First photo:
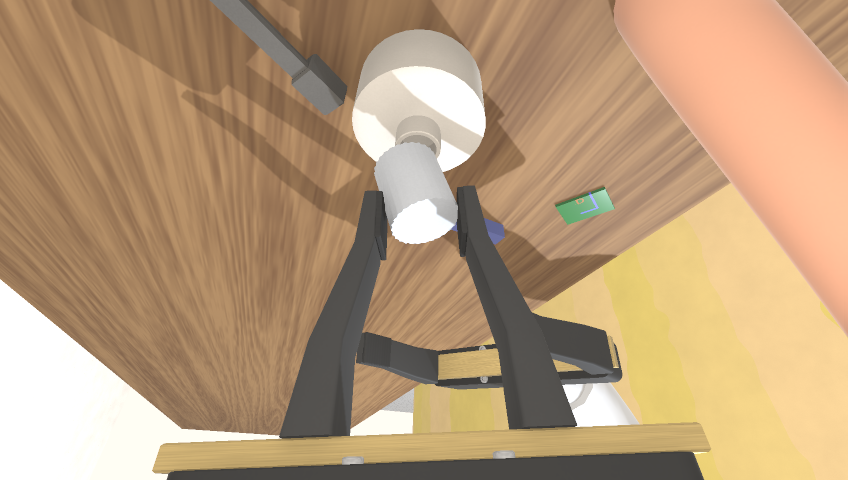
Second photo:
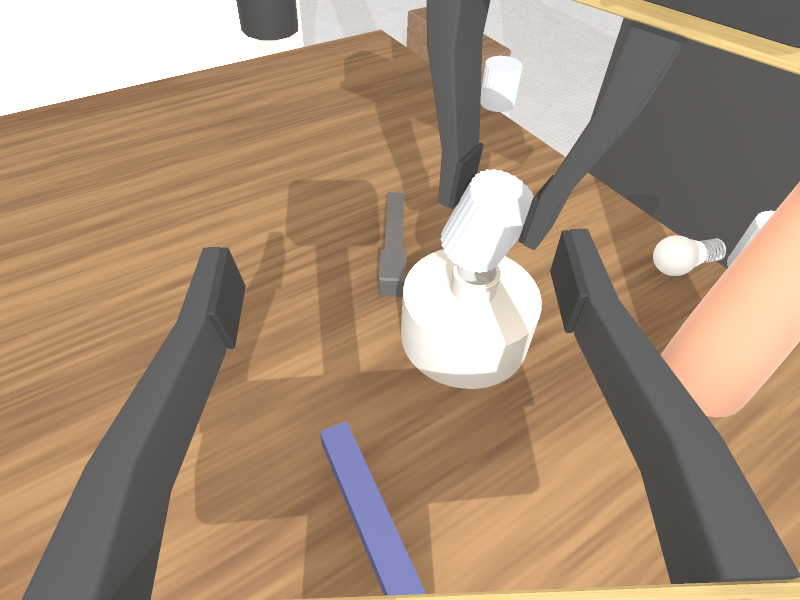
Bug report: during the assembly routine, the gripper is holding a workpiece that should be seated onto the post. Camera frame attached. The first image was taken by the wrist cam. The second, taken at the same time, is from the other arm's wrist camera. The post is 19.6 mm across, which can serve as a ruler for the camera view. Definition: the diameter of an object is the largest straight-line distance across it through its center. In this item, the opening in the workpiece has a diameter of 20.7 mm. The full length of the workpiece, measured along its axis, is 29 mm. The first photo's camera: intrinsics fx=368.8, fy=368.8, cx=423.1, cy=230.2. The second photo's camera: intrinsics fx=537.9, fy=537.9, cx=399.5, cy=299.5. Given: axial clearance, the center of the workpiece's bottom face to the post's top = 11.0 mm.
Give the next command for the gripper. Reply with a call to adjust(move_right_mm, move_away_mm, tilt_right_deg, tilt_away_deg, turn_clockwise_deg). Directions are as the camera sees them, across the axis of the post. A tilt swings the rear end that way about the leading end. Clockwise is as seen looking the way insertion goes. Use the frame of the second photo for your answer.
adjust(4.0, -2.2, -16, 7, 0)
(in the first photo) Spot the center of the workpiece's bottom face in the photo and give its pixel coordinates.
(405, 167)
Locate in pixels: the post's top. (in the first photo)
(417, 149)
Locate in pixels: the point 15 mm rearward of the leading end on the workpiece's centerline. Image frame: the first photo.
(415, 194)
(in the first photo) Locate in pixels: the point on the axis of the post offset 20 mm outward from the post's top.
(416, 184)
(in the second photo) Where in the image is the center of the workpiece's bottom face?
(471, 245)
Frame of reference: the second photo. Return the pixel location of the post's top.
(476, 270)
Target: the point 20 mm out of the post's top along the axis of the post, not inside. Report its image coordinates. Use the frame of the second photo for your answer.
(484, 233)
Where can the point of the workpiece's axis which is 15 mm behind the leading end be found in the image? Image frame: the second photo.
(487, 222)
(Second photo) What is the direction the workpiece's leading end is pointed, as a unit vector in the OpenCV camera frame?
[-0.28, 0.50, 0.82]
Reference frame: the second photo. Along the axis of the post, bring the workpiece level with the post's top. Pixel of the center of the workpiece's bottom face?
(467, 265)
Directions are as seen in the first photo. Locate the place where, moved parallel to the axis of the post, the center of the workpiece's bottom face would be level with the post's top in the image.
(406, 148)
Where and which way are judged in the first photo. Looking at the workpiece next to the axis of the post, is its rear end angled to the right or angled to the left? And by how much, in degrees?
18 degrees right
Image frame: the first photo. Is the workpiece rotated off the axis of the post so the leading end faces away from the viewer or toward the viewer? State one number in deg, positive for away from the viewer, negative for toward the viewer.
2
